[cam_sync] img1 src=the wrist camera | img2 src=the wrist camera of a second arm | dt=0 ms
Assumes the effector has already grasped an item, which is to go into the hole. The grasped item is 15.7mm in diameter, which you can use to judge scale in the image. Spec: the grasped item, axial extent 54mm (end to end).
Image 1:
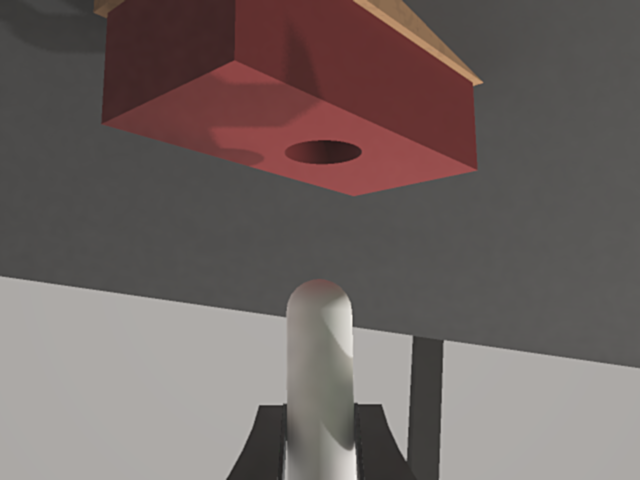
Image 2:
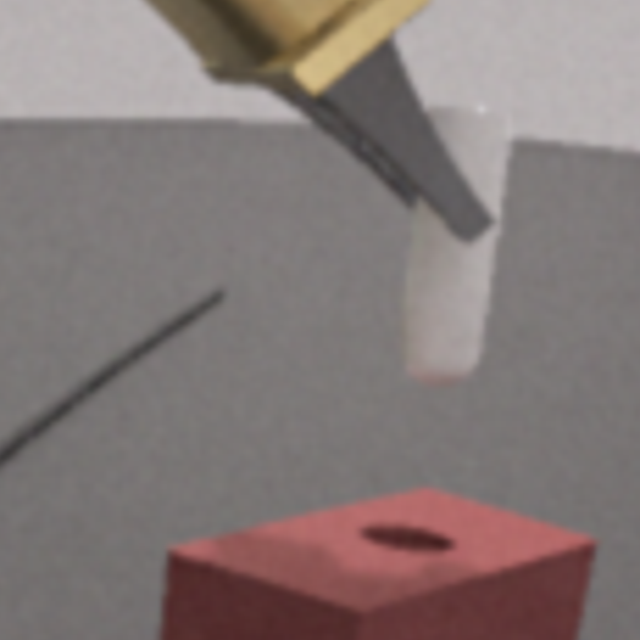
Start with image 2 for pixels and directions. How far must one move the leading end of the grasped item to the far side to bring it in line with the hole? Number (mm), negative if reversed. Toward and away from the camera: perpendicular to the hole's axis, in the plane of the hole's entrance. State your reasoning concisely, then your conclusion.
Image 2: tip at (434, 383), hole at (407, 538)
Image 1: tip at (318, 280), hole at (323, 153)
Let g be the gap along the axis, d the offset away from image 2's camera, and s the offset to the right in image 2
s ≈ 0.5 mm
In image 2 it looks 30.7 mm out along the axis: 0.97 g + 0.26 d = 30.7
In image 1 it looks -1.4 mm across the axis (right is positive): 0.95 d - 0.31 s = -1.4
Solving: g = 32.0 mm, d = -1.3 mm
Final answer: 1.3
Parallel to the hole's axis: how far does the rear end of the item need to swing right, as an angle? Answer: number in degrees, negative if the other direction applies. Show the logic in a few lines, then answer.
Tip at (434, 383)
50 mm back along its center line: (469, 129)
If it were straight, that would be at (479, 131)
The difference has a component of 10.5 px left
At about 5.43 px/mm, that's 10.5 / 5.43 = 1.9 mm
Its rear end leans asin(1.9 / 50) = 2° that way, so its tip points right
Final answer: 2
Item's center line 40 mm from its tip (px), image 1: (321, 453)
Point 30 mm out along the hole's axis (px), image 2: (430, 392)
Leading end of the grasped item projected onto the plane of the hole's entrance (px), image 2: (409, 540)
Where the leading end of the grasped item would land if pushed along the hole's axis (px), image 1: (317, 153)
